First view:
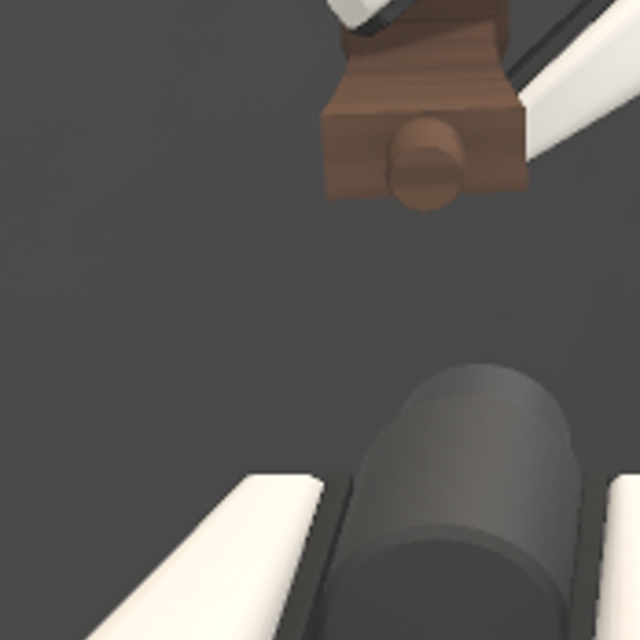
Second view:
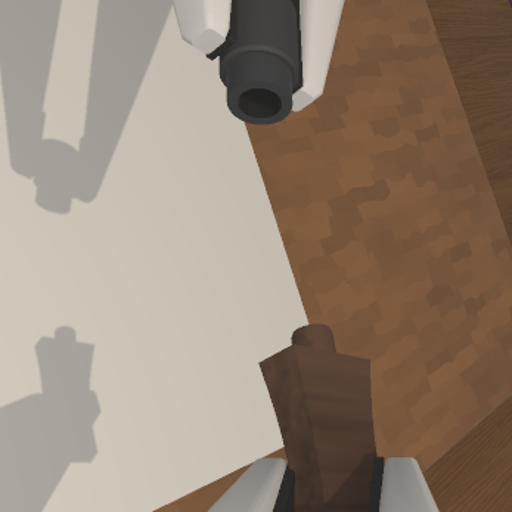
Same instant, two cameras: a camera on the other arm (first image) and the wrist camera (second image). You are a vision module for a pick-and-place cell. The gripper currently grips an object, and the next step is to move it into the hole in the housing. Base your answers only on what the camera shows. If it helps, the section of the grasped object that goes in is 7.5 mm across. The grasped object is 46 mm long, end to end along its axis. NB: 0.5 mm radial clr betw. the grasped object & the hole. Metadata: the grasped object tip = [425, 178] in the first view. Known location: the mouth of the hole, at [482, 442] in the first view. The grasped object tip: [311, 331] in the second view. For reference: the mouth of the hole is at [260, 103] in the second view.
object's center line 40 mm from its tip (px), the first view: [424, 27]
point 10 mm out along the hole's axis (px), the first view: [495, 376]
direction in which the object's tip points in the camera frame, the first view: [0.13, 0.41, -0.91]
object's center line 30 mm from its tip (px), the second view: [340, 495]
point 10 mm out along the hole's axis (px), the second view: [260, 145]
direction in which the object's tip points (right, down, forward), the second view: [-0.21, -0.92, 0.34]
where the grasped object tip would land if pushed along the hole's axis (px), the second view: [301, 124]
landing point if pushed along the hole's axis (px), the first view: [343, 427]
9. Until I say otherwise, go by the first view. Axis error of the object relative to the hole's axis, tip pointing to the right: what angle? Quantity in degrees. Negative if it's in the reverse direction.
8
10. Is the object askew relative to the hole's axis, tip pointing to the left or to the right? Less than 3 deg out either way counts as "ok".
right
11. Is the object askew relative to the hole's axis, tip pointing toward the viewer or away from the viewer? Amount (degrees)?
0 deg
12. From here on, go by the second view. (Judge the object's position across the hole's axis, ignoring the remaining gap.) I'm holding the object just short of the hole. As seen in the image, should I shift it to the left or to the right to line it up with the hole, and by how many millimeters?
To the left, 8.0 mm
